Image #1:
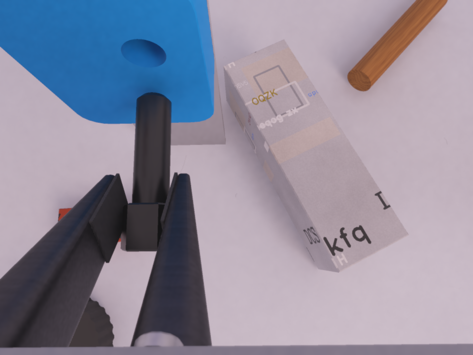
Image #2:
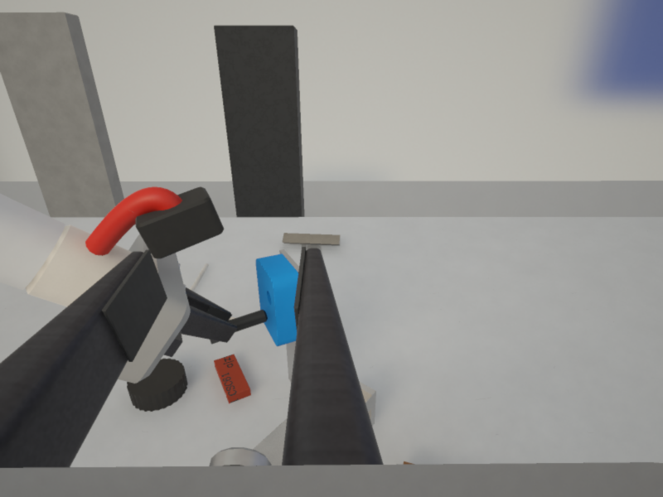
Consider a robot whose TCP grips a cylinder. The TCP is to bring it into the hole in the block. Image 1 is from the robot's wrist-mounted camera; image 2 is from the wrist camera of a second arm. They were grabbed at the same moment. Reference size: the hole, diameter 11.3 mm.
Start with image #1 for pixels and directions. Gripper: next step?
Tilt the cylinder's tail end 4° toward the camera, pivoting on its tip. Shift the cylinder 3.6 mm left and 15.9 mm toward the camera. Then guide it straight in.
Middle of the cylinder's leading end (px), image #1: (154,97)
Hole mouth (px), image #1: (144,54)
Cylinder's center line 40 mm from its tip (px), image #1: (150,229)
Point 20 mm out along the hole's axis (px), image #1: (138,125)
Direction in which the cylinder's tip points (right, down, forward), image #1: [-0.02, -0.98, 0.18]
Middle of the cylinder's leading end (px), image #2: (266,314)
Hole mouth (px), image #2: (269,297)
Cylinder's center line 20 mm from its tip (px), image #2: (241,323)
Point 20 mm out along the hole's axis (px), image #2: (243,303)
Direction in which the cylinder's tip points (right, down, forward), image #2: [0.90, -0.26, 0.36]
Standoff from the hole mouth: 3.2 mm
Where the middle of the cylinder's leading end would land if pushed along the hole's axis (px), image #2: (270,313)
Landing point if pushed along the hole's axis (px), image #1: (155,88)
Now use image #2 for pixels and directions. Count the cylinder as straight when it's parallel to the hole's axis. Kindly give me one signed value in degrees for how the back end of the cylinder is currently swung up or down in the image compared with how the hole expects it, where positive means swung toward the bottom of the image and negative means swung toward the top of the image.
+4°
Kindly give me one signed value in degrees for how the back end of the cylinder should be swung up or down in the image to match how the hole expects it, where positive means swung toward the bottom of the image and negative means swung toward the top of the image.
-4°
